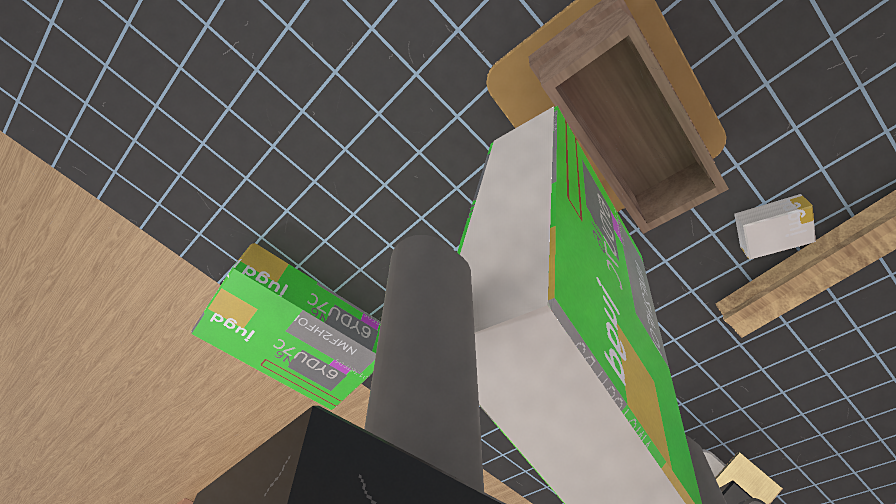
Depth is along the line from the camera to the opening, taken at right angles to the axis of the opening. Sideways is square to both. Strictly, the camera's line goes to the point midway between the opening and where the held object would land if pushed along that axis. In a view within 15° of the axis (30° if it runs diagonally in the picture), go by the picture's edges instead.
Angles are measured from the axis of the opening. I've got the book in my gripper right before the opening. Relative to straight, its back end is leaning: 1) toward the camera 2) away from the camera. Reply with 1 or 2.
1

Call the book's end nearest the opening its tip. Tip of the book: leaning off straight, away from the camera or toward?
Away

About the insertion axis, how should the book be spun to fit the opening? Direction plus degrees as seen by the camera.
CCW 4°

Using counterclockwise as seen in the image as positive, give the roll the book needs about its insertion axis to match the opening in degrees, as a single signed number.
4

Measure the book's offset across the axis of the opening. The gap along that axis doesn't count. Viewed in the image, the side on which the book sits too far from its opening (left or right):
Left

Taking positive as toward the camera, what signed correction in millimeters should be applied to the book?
+3.6 mm

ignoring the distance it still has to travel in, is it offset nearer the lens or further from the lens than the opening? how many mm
further from the lens, 3.6 mm

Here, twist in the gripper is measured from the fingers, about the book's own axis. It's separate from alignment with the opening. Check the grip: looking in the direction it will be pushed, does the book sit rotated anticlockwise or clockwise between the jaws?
It sits rotated clockwise between the jaws.

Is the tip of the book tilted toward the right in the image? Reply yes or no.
yes

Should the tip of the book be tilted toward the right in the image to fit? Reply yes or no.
no

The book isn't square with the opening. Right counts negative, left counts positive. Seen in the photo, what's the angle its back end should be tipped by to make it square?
-4°
